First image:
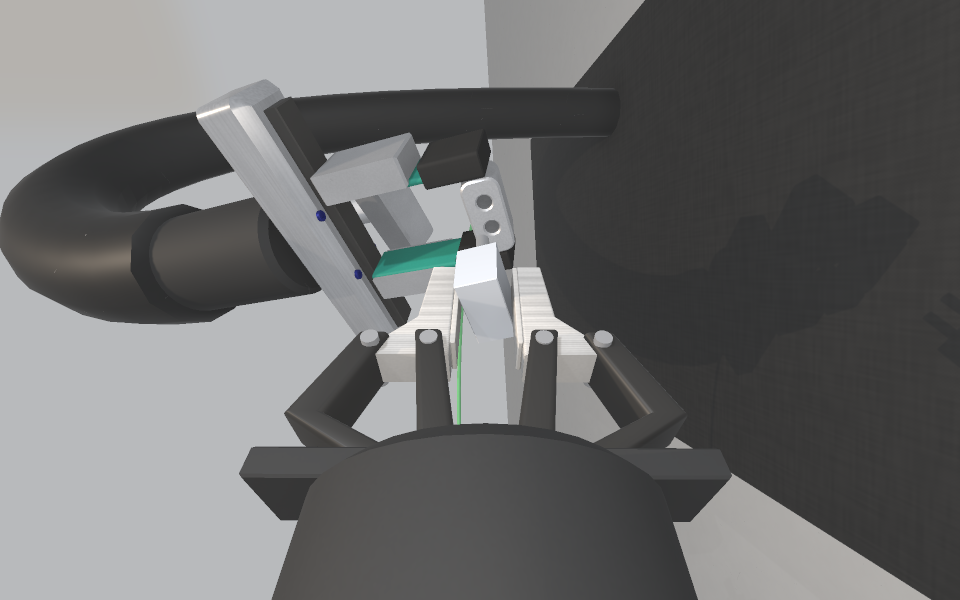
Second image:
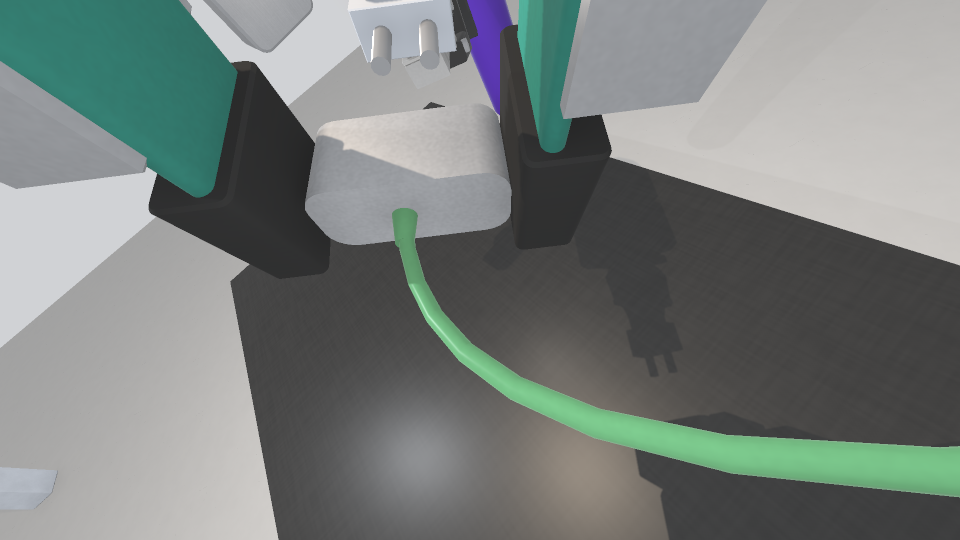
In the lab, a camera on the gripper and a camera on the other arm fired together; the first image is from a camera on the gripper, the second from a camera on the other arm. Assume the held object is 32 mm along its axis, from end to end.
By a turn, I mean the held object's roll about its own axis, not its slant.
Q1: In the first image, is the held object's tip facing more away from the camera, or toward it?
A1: Away
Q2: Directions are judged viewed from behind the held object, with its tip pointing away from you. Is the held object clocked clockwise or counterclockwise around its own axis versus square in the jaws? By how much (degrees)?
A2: Counterclockwise, 16 degrees
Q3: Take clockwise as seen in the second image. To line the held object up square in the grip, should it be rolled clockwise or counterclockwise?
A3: Counterclockwise
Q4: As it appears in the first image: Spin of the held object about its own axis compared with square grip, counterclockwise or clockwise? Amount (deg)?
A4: Counterclockwise, 16 degrees
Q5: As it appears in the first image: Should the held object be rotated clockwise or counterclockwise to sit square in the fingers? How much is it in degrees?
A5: Clockwise, 16 degrees
